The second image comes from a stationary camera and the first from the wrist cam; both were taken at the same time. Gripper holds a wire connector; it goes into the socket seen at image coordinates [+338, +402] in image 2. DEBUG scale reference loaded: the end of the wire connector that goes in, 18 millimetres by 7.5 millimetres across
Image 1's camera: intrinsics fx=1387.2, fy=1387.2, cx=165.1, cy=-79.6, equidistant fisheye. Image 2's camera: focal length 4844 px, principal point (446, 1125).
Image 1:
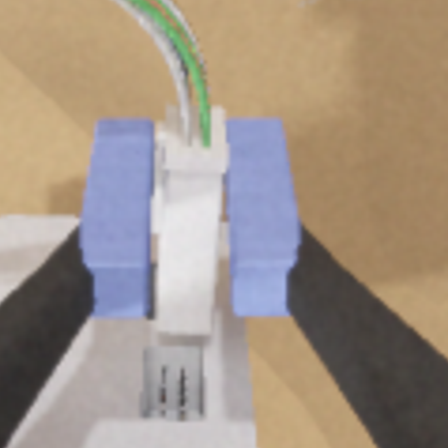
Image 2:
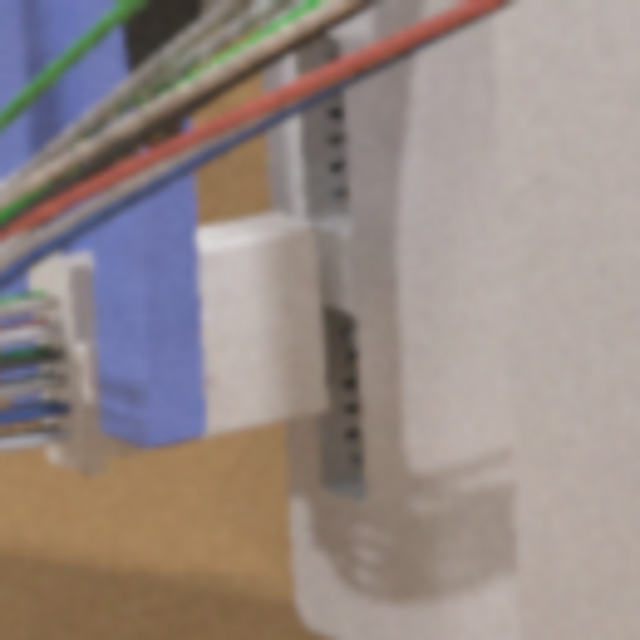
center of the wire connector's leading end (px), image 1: (182, 304)
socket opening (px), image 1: (174, 290)
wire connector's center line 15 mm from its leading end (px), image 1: (190, 206)
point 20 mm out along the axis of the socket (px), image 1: (177, 165)
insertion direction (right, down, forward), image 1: [-0.02, 0.97, 0.22]
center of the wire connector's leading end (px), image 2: (303, 311)
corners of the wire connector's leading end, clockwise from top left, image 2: (275, 210), (315, 223), (331, 412), (290, 397)
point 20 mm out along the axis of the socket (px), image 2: (158, 442)
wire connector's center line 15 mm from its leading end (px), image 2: (164, 342)
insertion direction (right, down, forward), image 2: [0.83, -0.26, 0.50]
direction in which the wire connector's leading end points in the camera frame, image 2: [0.84, -0.27, 0.46]
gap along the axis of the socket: 2.6 mm
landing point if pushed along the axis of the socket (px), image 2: (326, 306)
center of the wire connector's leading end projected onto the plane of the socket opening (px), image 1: (182, 320)

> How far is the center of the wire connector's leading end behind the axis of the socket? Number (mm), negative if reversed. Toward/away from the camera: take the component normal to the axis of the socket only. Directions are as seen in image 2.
-1.4

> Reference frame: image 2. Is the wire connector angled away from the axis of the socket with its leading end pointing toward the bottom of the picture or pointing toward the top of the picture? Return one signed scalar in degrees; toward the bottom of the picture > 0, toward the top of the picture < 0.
-0.6

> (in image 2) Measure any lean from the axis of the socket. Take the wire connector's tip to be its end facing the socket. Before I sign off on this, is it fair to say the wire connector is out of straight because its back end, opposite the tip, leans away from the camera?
Yes

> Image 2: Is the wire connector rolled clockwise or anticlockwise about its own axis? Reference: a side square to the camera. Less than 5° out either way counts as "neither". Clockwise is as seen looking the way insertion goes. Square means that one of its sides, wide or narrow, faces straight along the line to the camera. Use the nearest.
clockwise

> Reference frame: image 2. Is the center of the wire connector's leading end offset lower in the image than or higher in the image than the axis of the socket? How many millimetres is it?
9.0 mm higher

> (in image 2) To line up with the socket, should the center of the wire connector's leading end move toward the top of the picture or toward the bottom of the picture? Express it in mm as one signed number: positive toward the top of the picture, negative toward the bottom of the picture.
-9.0

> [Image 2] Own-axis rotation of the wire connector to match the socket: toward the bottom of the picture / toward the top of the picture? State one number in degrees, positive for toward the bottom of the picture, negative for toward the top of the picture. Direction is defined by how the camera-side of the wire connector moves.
0.3

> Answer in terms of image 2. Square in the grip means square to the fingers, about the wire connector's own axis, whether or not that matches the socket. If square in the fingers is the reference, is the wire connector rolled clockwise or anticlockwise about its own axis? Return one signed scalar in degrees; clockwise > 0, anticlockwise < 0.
-0.6
